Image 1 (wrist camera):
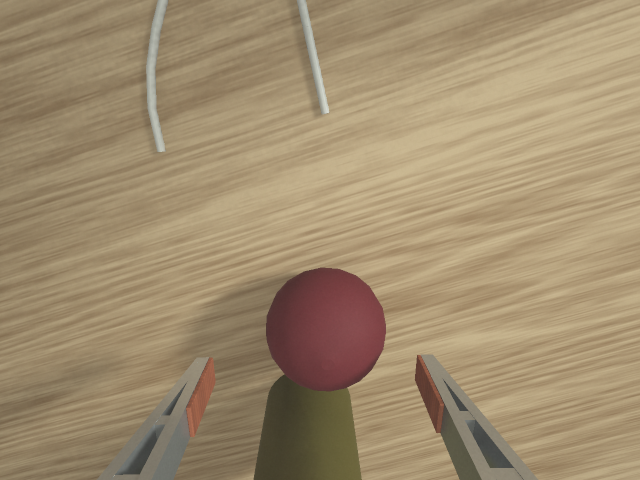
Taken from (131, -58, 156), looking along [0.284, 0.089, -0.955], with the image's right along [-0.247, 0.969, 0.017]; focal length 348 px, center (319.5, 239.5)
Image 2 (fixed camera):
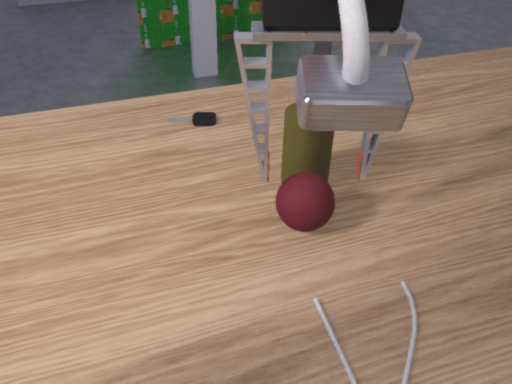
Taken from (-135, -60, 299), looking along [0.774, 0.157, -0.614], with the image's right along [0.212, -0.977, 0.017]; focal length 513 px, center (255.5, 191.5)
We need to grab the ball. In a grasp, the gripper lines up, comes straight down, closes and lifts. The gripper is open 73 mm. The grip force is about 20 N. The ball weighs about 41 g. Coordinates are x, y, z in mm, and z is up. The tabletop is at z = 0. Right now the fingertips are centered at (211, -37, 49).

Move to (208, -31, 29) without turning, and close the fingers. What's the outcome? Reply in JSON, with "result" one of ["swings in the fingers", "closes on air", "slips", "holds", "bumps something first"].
{"result": "holds"}

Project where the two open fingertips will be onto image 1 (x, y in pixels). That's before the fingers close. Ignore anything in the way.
(244, 335) and (418, 333)

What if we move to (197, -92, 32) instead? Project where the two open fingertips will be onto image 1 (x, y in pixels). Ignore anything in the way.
(90, 281) and (281, 279)

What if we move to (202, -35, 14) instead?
(245, 303) and (405, 301)

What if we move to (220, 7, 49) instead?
(326, 413) and (516, 410)

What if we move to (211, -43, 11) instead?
(224, 313) and (381, 312)

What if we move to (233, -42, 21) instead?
(213, 367) and (373, 365)

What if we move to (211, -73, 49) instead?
(112, 349) and (320, 347)

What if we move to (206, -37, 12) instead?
(239, 308) and (397, 306)
